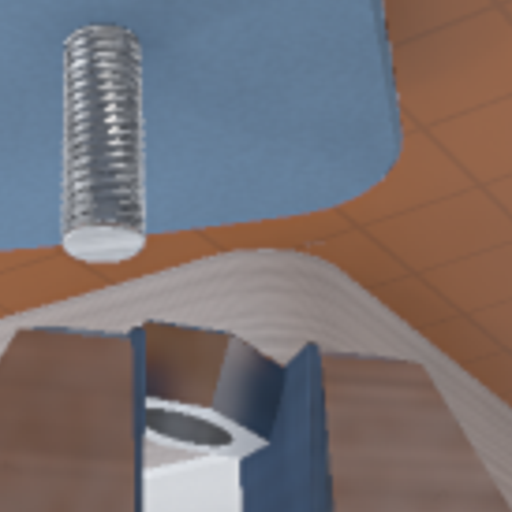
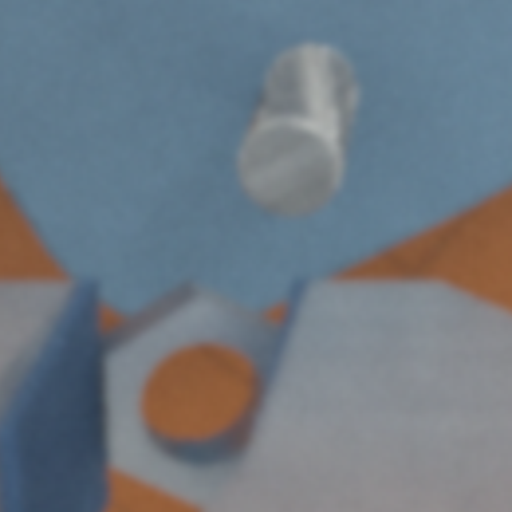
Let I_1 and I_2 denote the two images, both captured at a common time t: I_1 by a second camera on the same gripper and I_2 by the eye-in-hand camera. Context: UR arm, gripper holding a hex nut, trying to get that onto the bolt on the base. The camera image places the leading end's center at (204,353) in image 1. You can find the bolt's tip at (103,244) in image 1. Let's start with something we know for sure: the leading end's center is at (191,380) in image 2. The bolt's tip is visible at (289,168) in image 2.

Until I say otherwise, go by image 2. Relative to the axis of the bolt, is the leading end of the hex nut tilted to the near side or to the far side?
far side
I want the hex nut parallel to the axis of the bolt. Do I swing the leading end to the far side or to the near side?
near side
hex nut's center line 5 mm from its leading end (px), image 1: (183,426)
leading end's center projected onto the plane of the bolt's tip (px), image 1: (199,196)
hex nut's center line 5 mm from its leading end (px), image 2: (203,404)
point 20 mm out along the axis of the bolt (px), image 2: (254,295)
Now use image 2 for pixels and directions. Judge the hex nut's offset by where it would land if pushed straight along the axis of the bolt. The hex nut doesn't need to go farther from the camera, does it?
No, it doesn't.
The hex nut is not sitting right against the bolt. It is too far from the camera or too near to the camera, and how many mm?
Too far from the camera, by 9.1 mm.
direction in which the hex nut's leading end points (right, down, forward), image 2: [-0.25, -0.17, 0.95]
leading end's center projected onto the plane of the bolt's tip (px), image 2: (217,302)
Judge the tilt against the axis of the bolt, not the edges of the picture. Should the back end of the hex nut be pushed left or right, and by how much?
Left, 11.0°
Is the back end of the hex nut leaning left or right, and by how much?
Right, 11.0°
